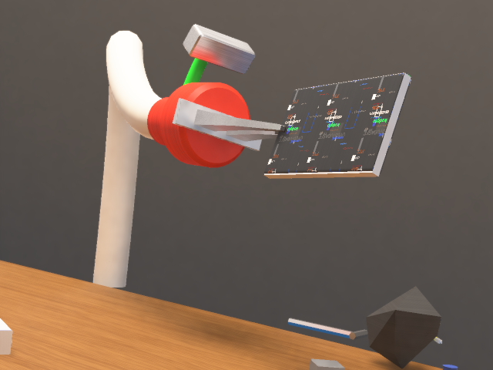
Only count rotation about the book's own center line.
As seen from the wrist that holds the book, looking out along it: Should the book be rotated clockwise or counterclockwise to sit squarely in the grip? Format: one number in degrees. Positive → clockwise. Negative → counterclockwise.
+11

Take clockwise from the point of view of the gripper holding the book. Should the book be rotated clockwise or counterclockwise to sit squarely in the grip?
clockwise

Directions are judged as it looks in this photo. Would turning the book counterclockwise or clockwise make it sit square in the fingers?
counterclockwise

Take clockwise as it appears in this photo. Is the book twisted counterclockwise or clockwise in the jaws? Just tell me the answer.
clockwise
